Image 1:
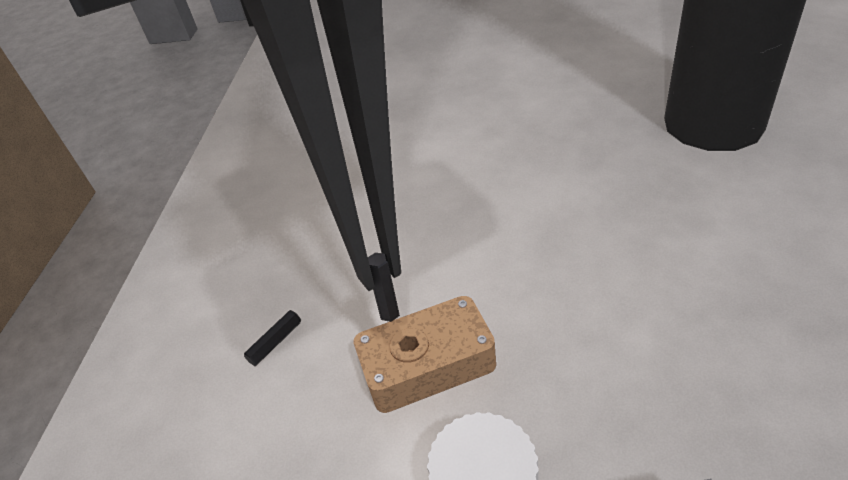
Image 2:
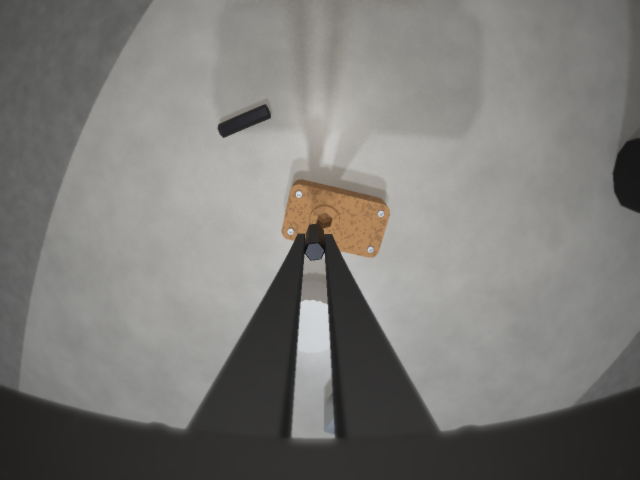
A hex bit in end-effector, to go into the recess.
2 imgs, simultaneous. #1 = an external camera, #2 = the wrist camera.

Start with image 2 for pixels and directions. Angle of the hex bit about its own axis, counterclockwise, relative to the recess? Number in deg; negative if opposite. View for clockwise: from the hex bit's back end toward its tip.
-9
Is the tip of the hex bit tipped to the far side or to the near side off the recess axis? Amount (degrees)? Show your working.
If it were straight, the hex bit would be seen about 17° from end-on
It's seen about 16° from end-on
Its back end leans 17 - 16 = 1° to the near side, so its tip points to the far side
=> Far side, 1°
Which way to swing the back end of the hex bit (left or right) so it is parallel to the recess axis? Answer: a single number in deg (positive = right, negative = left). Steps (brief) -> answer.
Tip at (314, 231)
30 mm back along its center line: (314, 249)
If it were straight, that would be at (312, 251)
The difference has a component of 1.8 px right
At about 2.32 px/mm, that's 1.8 / 2.32 = 0.8 mm
Its back end leans asin(0.8 / 30) = 2° that way, so its tip points left
=> -2
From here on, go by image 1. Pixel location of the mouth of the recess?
(408, 343)
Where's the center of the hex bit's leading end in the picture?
(389, 314)
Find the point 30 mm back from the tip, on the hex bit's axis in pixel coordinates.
(377, 263)
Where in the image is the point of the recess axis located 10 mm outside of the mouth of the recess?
(405, 329)
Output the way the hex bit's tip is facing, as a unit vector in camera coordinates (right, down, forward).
[0.12, 0.73, 0.67]
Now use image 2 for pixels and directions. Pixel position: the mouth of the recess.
(324, 221)
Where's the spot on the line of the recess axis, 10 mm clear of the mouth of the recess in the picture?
(324, 226)
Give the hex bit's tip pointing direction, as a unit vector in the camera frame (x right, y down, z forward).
[-0.01, -0.29, 0.96]
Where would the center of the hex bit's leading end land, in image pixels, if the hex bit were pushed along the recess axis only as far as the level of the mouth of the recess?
(316, 219)
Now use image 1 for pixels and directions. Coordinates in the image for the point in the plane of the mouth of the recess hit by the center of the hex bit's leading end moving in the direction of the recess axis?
(398, 347)
